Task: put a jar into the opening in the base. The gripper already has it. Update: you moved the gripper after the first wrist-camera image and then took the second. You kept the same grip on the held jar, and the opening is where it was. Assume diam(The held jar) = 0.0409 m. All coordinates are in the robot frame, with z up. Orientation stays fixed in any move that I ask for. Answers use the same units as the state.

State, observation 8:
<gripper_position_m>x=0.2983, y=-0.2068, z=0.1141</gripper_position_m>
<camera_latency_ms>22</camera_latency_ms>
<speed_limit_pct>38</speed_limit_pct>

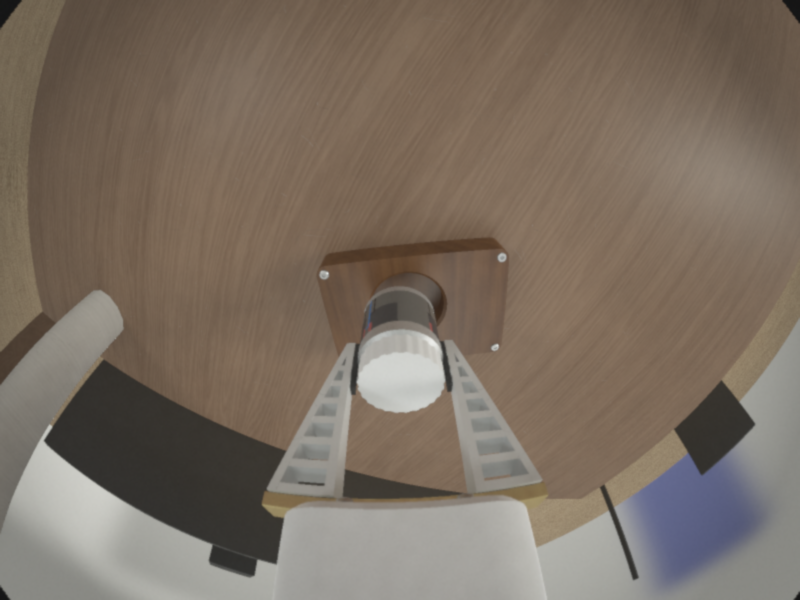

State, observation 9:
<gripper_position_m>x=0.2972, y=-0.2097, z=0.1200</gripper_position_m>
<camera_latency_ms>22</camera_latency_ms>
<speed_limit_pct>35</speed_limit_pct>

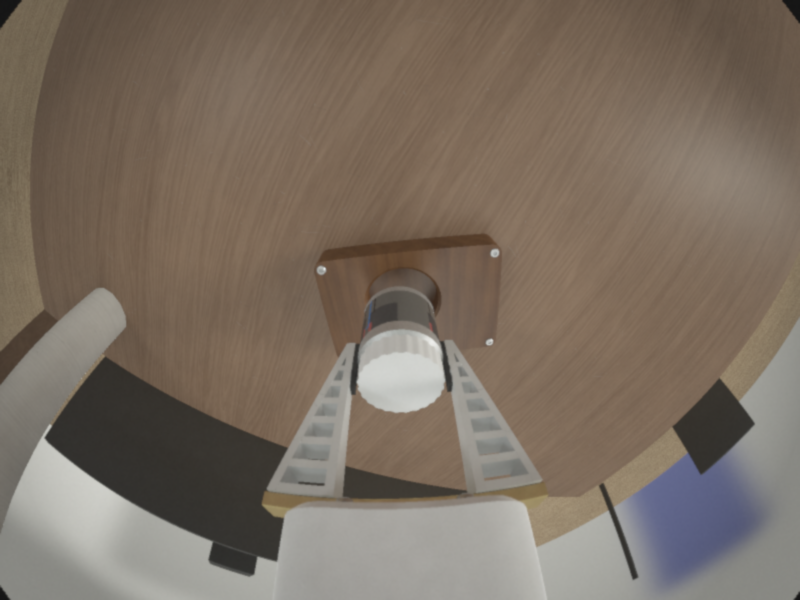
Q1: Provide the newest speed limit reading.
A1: 35%

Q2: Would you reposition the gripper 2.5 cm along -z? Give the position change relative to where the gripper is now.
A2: x=0.0000, y=0.0000, z=-0.0250
